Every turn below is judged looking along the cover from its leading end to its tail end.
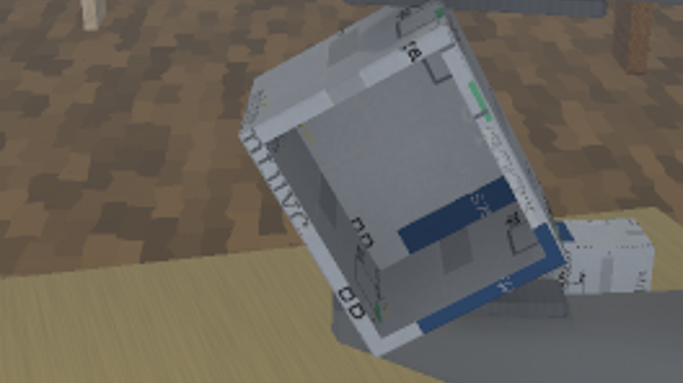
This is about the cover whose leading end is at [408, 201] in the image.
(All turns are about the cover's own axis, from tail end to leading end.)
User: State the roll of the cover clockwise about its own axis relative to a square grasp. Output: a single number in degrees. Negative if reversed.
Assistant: -31
